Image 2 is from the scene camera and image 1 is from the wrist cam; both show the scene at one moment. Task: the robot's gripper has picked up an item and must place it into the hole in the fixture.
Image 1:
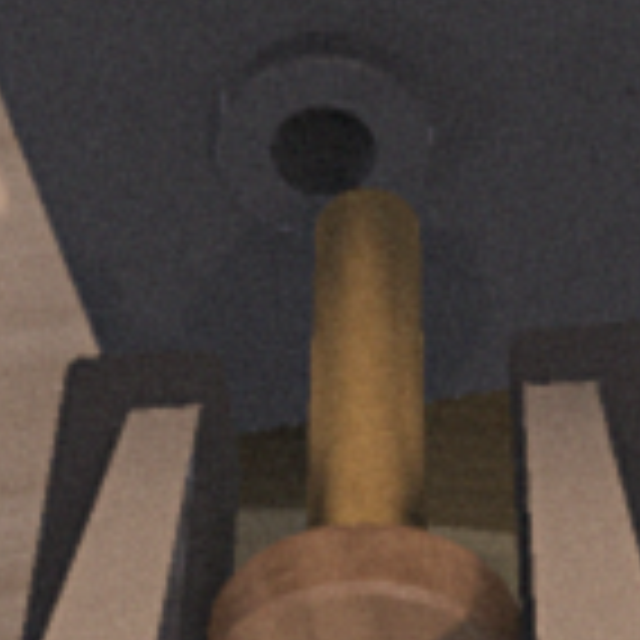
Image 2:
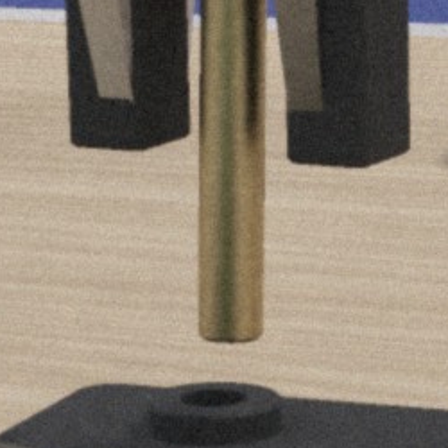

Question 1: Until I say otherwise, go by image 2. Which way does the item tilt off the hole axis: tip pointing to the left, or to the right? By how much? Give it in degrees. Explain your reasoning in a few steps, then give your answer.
Tip at (230, 337)
30 mm back along its center line: (232, 63)
If it were straight, that would be at (223, 64)
The difference has a component of 9.5 px to the right
At about 9.37 px/mm, that's 9.5 / 9.37 = 1.0 mm
Its tail end leans asin(1.0 / 30) = 2° that way, so its tip points to the left
Answer: 2° left

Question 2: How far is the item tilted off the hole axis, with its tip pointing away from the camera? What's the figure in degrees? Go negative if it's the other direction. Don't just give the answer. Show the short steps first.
Tip at (230, 337)
30 mm back along its center line: (232, 63)
If it were straight, that would be at (223, 64)
The difference has a component of 1.3 px further from the camera
At about 1.41 px/mm, that's 1.3 / 1.41 = 0.9 mm
Its tail end leans asin(0.9 / 30) = 2° that way, so its tip points nearer to the camera
Answer: -2

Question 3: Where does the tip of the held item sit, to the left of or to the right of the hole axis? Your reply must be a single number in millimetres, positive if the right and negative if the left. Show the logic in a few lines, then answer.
Tip at (230, 337), hole at (213, 397)
Gap along the axis ≈ 7.4 mm
Pushed straight in, it lands at (232, 403)
Its miss has a component of 18.1 px to the right
Scale that way ≈ 9.11 px/mm
Offset = 18.1 / 9.11 = 2.0 mm
Answer: +2.0

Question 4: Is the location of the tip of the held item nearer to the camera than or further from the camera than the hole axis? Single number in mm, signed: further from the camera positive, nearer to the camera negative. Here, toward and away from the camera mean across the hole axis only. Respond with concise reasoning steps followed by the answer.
Image 2: tip at (230, 337), hole at (213, 397)
Image 1: tip at (367, 227), hole at (323, 152)
Let g be the gap along the axis, d the offset away from image 2's camera, and s the offset to the right in image 2
s ≈ 2.0 mm
In image 2 it looks 6.5 mm out along the axis: 0.97 g + 0.25 d = 6.5
In image 1 it looks 5.0 mm out along the axis: 0.57 g - 0.64 d - 0.51 s = 5.0
Solving: g = 7.4 mm, d = -2.8 mm
Answer: -2.8
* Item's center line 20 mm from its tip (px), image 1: (367, 408)
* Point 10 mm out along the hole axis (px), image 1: (319, 237)
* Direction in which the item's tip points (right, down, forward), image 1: [0.02, -0.63, 0.78]
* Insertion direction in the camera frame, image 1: [0.03, -0.66, 0.75]
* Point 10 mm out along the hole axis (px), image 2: (211, 309)
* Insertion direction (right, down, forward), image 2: [0.03, 0.97, 0.24]
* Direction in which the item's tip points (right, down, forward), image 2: [0.00, 0.98, 0.21]
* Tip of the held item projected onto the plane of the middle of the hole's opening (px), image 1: (369, 164)

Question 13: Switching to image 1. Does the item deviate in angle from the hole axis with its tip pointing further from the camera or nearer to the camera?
Further

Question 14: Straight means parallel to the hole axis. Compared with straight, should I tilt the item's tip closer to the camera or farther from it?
Closer to the camera.

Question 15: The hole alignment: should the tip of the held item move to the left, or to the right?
Left

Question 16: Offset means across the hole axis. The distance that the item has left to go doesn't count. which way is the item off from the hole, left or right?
right
